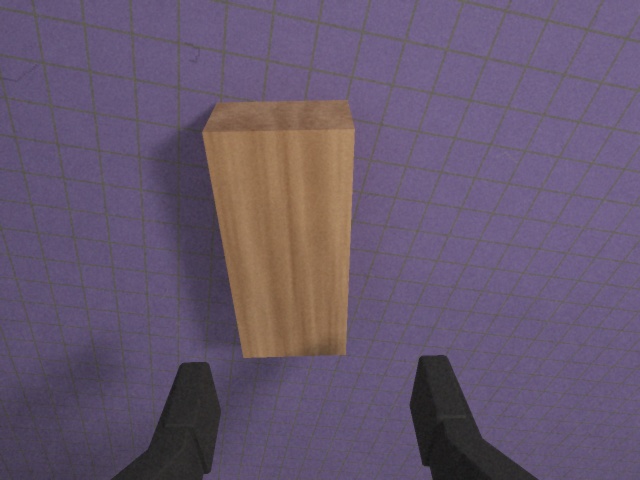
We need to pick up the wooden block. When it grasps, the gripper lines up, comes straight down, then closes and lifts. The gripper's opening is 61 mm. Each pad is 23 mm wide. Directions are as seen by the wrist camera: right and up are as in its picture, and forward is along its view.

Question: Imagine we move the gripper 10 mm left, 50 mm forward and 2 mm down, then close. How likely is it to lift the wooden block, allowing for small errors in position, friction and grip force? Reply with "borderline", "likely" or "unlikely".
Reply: likely

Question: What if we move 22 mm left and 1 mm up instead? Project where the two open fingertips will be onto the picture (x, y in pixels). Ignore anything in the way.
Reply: (142, 384) and (341, 378)

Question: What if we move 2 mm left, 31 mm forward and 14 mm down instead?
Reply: (231, 395) and (390, 390)

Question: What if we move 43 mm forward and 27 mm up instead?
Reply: (241, 284) and (390, 280)

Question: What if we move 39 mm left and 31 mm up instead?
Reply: (87, 285) and (286, 281)

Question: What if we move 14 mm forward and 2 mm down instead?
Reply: (226, 378) and (404, 373)

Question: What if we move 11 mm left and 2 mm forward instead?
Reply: (180, 385) and (376, 379)
